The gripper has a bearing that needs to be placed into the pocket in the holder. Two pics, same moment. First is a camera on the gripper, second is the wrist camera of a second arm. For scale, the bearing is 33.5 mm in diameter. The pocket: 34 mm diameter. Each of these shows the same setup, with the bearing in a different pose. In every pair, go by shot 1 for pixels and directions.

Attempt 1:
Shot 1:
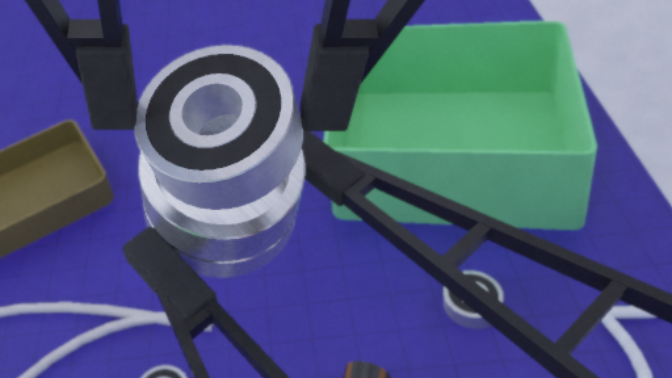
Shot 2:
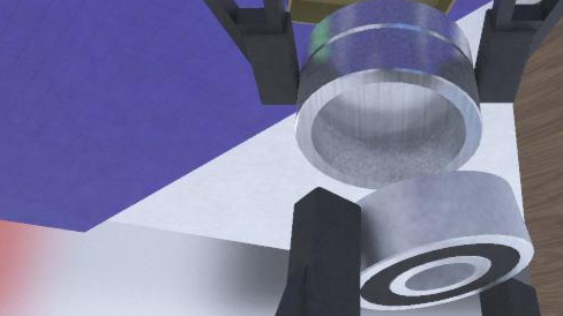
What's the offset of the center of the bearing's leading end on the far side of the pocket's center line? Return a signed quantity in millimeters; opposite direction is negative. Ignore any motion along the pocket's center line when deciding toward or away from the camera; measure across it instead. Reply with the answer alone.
-9

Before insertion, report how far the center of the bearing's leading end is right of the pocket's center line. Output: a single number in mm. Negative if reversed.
1
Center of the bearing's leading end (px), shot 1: (224, 139)
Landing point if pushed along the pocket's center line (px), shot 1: (222, 194)

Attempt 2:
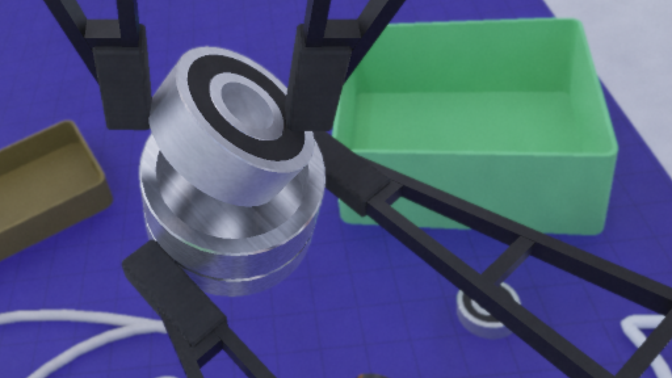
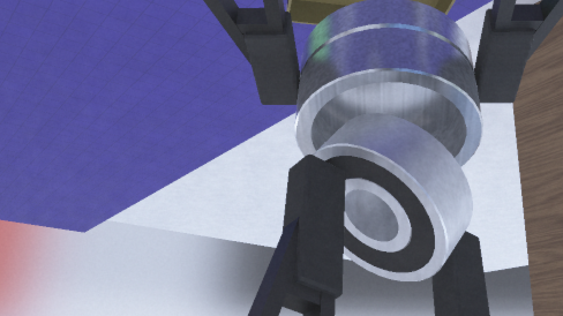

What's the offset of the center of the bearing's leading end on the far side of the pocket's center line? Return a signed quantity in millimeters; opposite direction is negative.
1

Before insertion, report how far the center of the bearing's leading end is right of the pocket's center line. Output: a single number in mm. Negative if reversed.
-3
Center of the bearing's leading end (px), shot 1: (217, 140)
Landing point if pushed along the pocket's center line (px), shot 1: (216, 164)

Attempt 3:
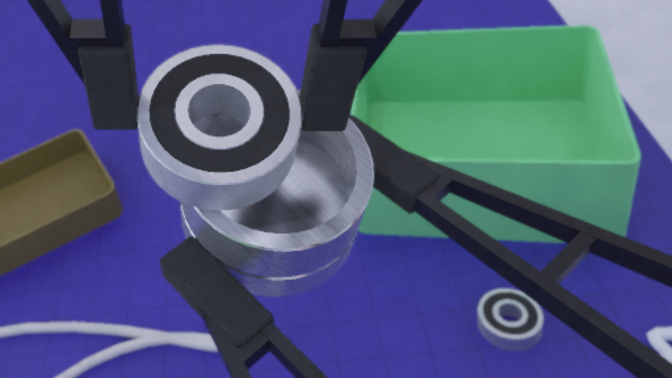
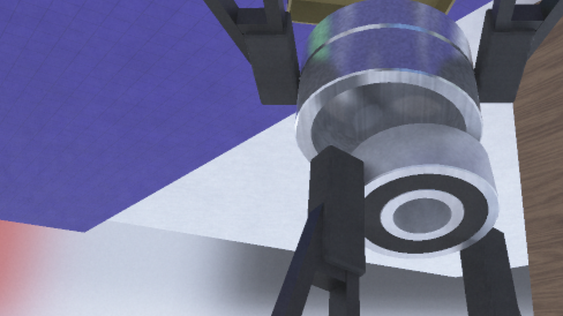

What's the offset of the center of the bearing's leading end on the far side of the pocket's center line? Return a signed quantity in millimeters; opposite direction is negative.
3

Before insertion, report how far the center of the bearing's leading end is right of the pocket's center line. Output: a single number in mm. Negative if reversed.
-13
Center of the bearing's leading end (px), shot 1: (218, 138)
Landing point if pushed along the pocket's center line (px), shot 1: (217, 143)
